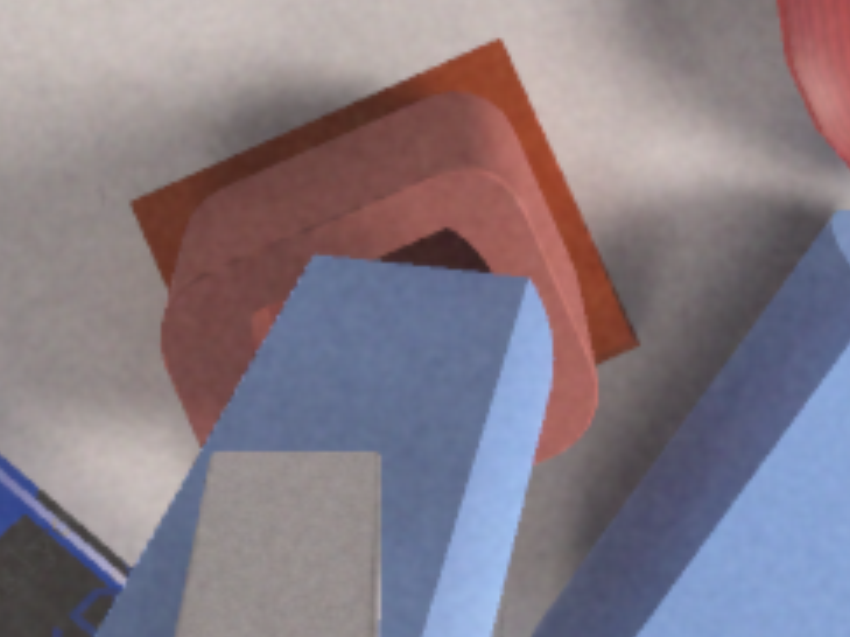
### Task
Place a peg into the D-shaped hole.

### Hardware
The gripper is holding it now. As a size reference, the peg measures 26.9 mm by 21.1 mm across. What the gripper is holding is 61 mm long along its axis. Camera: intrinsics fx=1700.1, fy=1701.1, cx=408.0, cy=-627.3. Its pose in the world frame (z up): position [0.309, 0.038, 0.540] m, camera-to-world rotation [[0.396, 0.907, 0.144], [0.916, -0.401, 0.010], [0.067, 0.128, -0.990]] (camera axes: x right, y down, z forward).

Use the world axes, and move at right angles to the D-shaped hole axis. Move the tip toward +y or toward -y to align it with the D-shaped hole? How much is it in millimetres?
-y, 5.0 mm
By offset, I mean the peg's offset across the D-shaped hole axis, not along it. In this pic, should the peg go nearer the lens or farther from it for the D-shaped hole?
Farther
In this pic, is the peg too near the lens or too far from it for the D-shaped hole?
Too near
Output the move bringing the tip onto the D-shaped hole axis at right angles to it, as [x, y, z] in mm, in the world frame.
[1.5, -5.0, 0.2]
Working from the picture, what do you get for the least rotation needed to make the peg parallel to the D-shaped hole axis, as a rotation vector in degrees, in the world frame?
[-11, 7, -2]
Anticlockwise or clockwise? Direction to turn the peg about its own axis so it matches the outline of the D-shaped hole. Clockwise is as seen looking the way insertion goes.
Anticlockwise
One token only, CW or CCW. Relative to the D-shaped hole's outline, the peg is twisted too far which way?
CW
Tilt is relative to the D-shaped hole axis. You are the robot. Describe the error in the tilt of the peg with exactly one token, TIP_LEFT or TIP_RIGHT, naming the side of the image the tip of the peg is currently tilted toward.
TIP_RIGHT
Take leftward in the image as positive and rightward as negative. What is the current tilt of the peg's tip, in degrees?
-13°
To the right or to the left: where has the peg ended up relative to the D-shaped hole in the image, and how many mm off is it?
To the right, 4.0 mm
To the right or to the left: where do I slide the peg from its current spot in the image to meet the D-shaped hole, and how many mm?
To the left, 4.0 mm
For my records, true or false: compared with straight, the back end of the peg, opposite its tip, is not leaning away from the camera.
True
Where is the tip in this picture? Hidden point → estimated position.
(419, 344)
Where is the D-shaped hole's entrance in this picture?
(380, 338)
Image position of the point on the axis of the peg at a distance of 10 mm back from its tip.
(398, 398)
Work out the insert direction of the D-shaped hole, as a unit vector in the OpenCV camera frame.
[-0.01, 0.01, 1.00]
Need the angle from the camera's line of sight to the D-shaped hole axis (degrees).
29°
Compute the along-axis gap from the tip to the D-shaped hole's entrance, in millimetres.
7.2 mm
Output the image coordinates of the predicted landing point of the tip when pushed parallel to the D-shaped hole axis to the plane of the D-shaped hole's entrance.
(419, 305)
